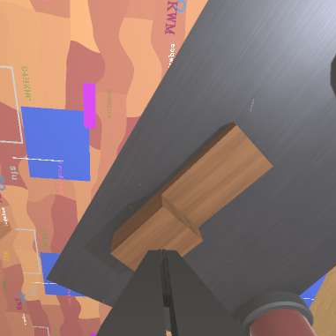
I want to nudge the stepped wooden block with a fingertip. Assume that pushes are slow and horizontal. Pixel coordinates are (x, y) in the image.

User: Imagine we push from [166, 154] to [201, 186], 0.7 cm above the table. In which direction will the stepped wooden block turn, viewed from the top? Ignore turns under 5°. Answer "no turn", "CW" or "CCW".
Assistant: CW
